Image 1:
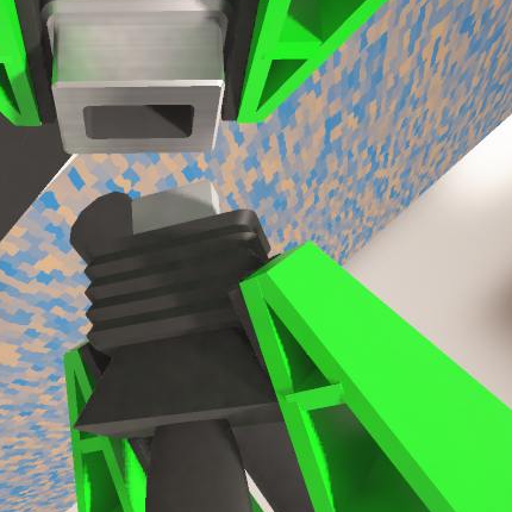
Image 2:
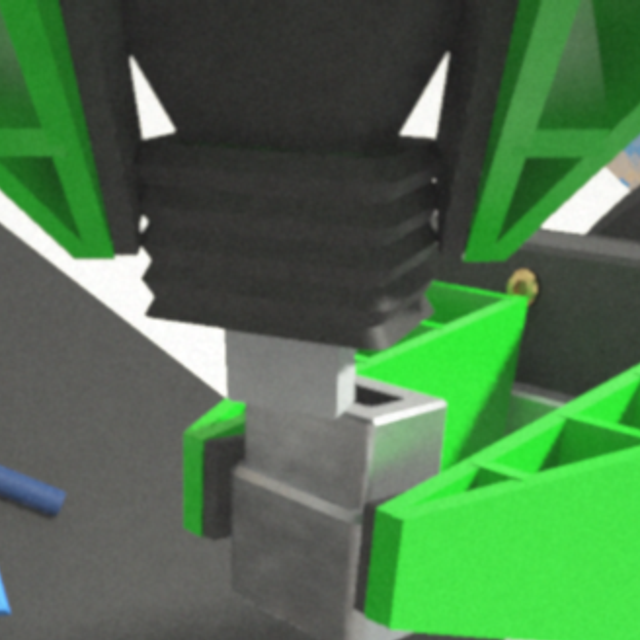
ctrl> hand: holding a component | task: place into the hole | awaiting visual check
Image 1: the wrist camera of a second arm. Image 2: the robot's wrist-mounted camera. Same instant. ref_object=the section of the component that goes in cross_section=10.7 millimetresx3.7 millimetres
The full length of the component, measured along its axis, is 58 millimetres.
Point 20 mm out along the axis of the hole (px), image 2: (355, 157)

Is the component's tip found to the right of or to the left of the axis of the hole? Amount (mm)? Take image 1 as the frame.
4.1 mm right
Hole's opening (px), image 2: (343, 389)
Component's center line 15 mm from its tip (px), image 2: (289, 215)
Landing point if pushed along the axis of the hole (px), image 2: (289, 421)

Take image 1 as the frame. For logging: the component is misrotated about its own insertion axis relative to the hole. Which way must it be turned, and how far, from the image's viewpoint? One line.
clockwise 22 degrees

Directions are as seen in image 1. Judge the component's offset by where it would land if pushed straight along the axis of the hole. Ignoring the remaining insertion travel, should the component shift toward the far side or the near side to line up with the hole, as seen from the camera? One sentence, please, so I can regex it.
It should shift toward the near side.

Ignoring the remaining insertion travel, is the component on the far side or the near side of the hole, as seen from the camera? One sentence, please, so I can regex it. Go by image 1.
It is on the far side.

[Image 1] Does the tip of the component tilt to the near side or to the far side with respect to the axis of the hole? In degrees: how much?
4 degrees to the near side

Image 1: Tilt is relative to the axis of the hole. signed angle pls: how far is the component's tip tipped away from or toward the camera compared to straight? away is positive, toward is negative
-4°
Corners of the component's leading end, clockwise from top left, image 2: (229, 400), (247, 388), (350, 405), (334, 419)
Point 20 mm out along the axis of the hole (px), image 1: (141, 285)
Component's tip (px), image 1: (174, 195)
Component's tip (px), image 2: (289, 403)
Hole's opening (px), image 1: (138, 122)
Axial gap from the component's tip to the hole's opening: 1.6 mm

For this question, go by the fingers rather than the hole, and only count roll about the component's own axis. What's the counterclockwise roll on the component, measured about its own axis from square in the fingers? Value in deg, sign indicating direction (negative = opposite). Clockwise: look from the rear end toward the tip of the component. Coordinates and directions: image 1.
-26
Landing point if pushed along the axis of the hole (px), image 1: (174, 185)

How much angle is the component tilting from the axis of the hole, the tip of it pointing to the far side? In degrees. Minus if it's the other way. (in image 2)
+4

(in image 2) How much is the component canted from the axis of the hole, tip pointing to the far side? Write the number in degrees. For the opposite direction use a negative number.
+4
